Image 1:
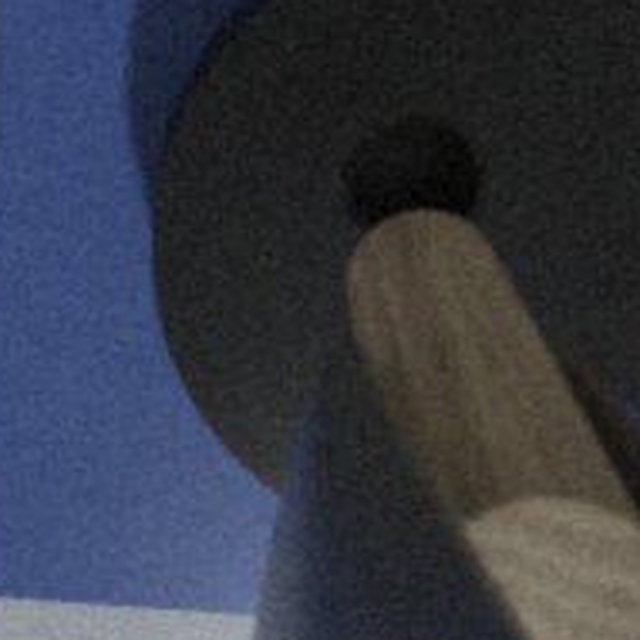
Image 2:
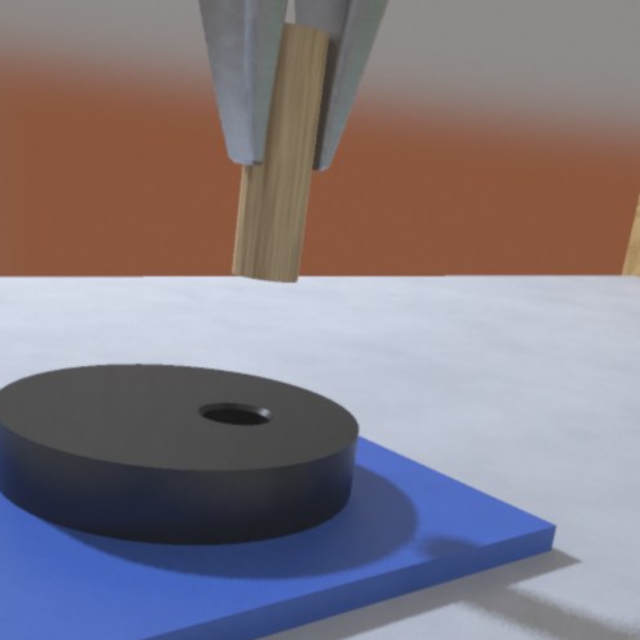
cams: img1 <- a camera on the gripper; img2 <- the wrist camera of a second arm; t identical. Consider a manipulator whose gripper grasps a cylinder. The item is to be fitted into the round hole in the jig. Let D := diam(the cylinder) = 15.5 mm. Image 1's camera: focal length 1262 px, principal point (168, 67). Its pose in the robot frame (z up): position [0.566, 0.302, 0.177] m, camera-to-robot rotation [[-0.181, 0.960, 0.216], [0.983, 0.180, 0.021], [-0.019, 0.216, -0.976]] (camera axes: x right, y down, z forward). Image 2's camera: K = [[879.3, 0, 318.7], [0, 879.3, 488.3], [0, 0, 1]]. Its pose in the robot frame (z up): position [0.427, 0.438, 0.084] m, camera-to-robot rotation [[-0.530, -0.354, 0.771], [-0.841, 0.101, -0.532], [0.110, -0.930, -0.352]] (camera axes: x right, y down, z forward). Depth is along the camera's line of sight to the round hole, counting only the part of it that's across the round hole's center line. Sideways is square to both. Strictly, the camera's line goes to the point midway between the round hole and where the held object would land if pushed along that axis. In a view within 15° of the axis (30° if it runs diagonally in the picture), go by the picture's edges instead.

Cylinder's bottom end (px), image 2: (264, 276)
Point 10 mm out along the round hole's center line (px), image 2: (239, 373)
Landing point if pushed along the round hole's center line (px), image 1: (376, 183)
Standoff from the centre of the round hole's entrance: 33 mm
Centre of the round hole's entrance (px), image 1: (417, 185)
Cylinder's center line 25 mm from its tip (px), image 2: (277, 164)
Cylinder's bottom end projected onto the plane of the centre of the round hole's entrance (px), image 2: (253, 411)
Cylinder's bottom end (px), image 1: (423, 283)
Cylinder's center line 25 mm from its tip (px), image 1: (466, 400)
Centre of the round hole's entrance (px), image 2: (236, 413)
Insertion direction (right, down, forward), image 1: [0.02, -0.22, 0.98]
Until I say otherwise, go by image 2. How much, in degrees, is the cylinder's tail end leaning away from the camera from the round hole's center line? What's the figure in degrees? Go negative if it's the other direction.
+1
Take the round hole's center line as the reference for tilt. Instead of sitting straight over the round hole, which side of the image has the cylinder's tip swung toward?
Left
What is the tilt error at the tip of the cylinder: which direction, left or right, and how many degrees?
Left, 2°
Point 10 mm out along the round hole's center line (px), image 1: (431, 211)
